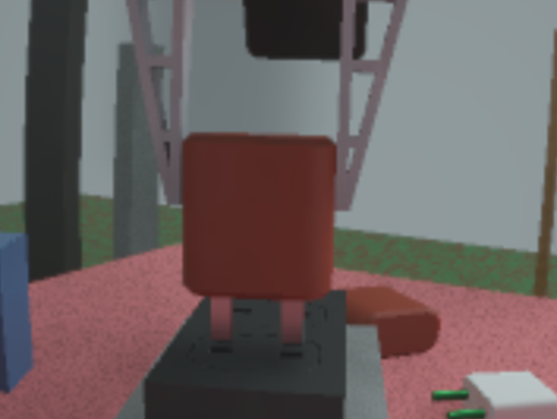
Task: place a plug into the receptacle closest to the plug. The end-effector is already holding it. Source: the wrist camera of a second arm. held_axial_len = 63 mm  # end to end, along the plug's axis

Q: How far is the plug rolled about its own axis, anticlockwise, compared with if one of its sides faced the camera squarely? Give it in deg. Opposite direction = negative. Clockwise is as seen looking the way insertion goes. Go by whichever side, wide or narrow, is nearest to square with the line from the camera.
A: -7

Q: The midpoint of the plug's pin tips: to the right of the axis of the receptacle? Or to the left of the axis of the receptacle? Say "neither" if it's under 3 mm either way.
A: neither

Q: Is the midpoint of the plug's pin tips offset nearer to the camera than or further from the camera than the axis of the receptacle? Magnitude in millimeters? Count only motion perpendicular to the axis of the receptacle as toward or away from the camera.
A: Unclear from this view: probably between 11 mm nearer and 2 mm further. I'd look again from closer, or from another side.

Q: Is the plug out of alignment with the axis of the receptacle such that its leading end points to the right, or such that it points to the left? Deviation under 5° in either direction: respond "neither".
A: neither

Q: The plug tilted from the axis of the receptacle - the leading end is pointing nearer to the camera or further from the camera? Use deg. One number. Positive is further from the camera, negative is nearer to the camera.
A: -1

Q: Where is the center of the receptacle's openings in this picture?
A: (255, 352)

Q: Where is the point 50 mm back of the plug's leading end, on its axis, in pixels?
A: (259, 179)

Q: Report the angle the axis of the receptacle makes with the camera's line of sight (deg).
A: 70°

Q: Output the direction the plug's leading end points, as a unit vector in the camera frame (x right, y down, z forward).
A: [-0.04, 0.99, 0.13]

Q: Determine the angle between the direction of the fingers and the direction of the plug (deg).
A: 0°

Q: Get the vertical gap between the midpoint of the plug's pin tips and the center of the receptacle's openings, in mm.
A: 4 mm

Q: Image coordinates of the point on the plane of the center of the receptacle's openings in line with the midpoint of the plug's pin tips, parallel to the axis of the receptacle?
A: (257, 353)

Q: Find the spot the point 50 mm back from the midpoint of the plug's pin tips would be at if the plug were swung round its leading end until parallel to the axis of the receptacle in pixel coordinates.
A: (261, 179)
